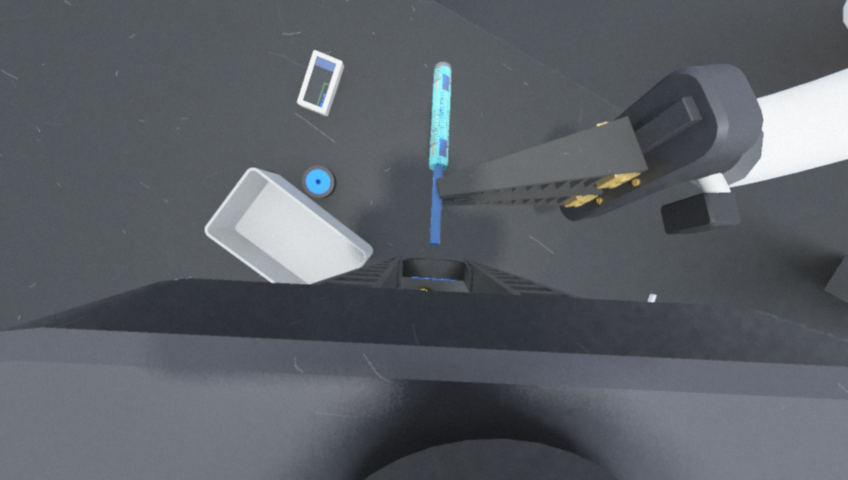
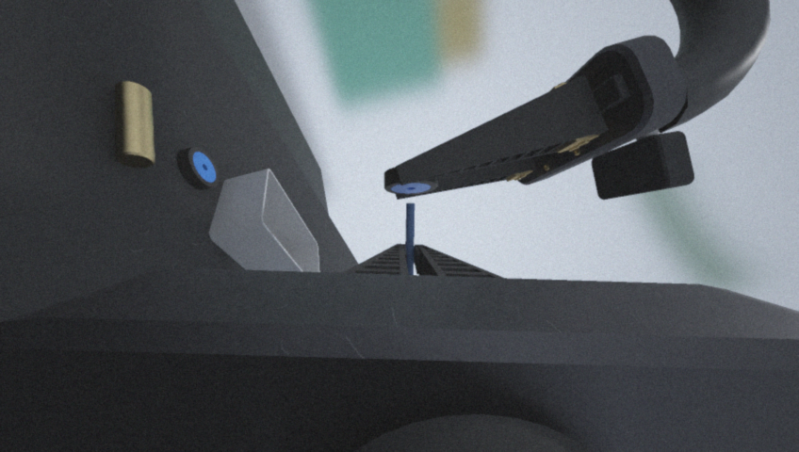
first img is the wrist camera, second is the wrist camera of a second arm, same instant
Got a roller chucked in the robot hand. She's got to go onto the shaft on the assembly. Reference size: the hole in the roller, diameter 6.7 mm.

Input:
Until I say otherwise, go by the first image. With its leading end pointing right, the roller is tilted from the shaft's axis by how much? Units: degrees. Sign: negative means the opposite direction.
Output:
1

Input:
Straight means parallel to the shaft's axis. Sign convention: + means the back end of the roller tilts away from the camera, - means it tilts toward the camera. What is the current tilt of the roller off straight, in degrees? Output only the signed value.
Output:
+3

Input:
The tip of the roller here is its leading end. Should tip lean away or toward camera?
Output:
away

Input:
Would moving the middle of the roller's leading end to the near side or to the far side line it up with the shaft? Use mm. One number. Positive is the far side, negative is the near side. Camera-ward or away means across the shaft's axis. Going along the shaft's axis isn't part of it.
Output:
0.0
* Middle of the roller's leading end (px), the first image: [434, 261]
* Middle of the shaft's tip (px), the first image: [434, 244]
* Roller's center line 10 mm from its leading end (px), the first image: [433, 277]
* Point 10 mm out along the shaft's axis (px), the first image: [434, 259]
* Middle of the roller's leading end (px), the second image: [410, 188]
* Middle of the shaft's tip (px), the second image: [410, 203]
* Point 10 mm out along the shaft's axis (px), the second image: [410, 190]
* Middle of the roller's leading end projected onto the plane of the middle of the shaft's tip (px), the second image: [410, 203]
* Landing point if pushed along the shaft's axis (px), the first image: [434, 244]
